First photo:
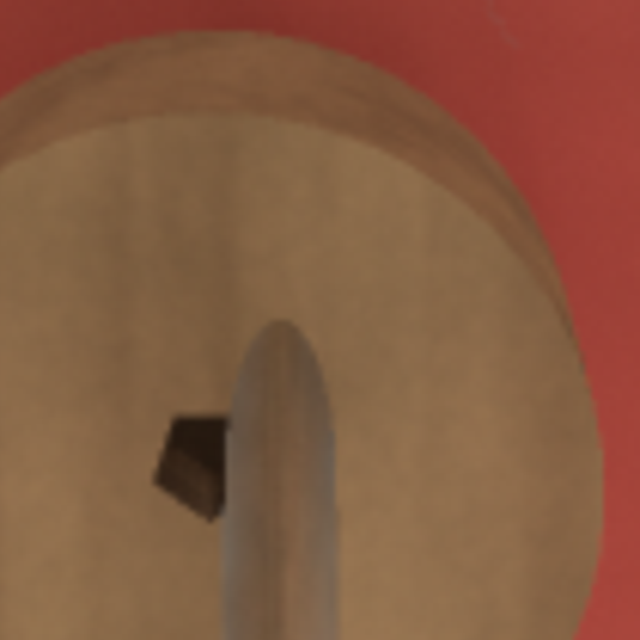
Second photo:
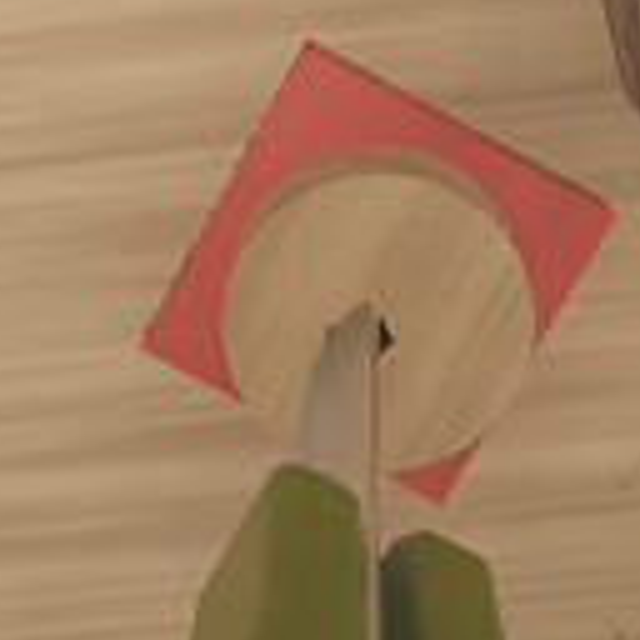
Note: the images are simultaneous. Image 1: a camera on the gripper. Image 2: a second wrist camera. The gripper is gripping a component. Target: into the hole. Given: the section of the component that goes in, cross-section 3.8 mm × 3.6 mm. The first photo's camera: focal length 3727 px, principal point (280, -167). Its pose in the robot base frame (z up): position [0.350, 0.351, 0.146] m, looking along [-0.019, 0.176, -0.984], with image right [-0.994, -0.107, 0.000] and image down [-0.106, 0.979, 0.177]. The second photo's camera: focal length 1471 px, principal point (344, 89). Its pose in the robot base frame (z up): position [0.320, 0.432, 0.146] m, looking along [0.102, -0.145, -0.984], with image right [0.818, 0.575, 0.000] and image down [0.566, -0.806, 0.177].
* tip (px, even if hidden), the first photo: (280, 431)
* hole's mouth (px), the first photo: (210, 464)
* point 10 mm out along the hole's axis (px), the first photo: (204, 569)
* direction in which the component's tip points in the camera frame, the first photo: [0.00, -0.18, 0.98]
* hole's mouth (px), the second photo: (371, 338)
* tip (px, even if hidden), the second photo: (340, 337)
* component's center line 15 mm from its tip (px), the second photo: (340, 402)
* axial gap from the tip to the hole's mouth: 0.1 mm
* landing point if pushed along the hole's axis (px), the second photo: (340, 337)
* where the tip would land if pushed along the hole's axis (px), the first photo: (280, 430)
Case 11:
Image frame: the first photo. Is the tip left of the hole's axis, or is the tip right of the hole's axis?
right
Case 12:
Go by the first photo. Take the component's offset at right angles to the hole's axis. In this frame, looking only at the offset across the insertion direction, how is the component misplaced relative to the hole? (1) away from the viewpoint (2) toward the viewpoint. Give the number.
2
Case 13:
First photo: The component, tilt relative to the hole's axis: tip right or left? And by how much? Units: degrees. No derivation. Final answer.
0°
